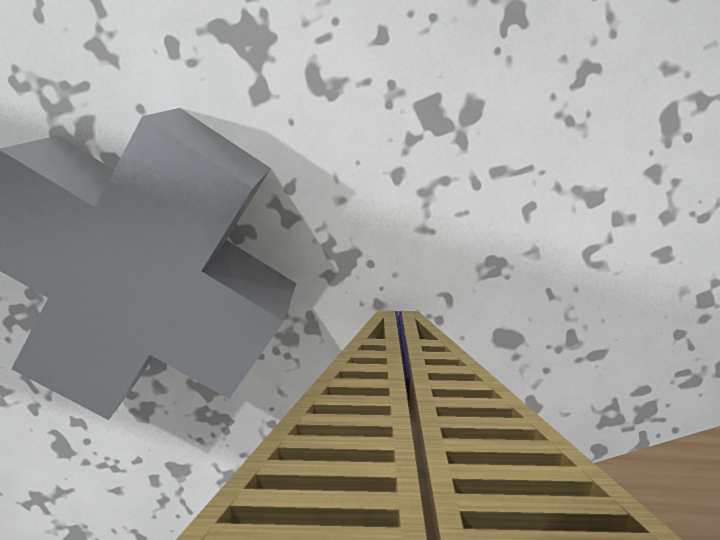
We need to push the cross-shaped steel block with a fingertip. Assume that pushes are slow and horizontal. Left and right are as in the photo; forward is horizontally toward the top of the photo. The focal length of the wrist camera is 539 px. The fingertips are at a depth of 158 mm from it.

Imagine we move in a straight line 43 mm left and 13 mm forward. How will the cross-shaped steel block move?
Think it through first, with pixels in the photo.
The push goes from [397, 326] to [246, 283].
In the photo, it goes mostly left.
The center of mass is at [143, 266]. Projected to the push's height, it's at [154, 257].
The push's line passes through the center of mass.
Pushing left, through the center of mass, slides it with almost no turn.
Answer: It slides along with almost no turn.

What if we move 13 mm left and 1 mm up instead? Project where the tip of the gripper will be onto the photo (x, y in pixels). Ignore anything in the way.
[354, 327]

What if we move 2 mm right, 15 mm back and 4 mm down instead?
[401, 362]
